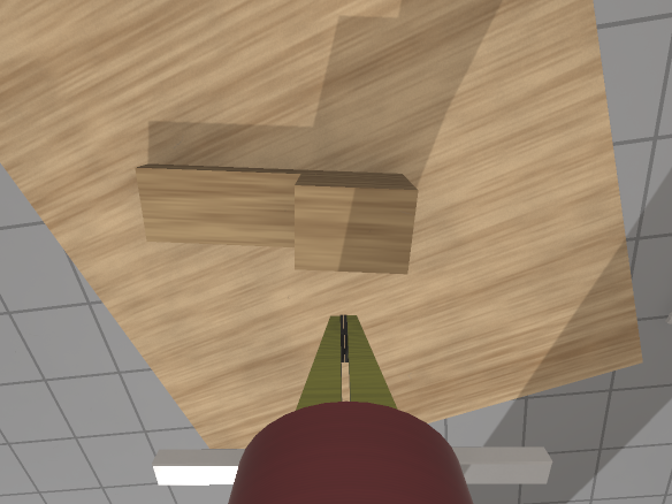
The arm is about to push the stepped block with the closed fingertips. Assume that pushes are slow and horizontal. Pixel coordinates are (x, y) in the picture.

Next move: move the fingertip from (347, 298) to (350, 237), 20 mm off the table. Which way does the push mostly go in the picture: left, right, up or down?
up

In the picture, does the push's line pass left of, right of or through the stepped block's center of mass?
Right of it

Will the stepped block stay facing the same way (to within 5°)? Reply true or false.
false
